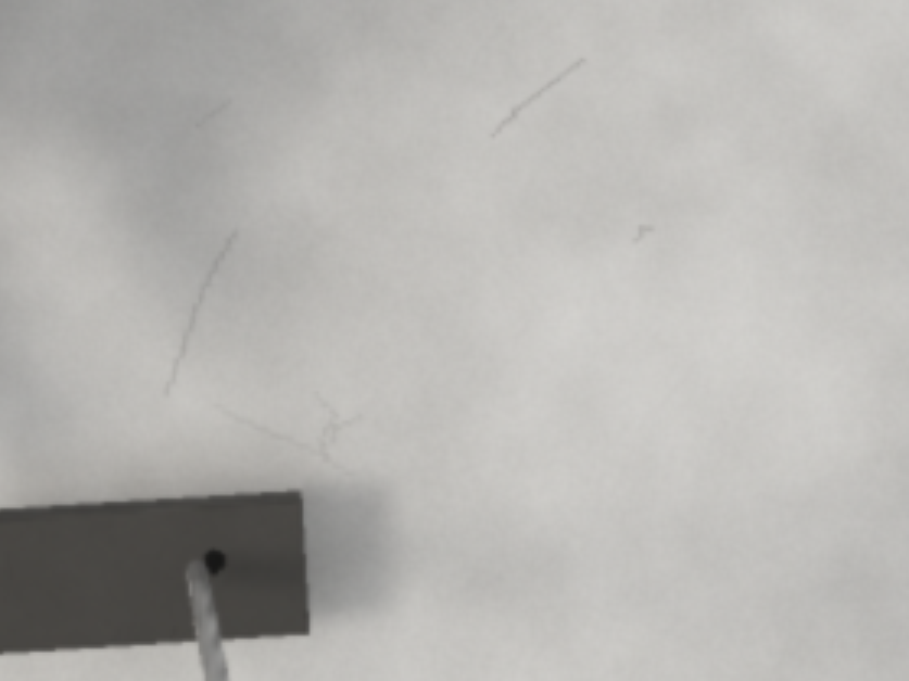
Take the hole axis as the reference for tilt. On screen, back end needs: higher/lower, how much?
Higher, 9.1°
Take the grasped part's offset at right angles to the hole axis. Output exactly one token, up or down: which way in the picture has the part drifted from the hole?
down
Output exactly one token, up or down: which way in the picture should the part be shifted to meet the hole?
up
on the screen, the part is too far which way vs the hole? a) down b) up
a
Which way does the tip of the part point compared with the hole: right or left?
Left
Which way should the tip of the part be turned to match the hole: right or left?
Right
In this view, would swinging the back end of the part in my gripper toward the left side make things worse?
No
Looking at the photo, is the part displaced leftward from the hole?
Yes
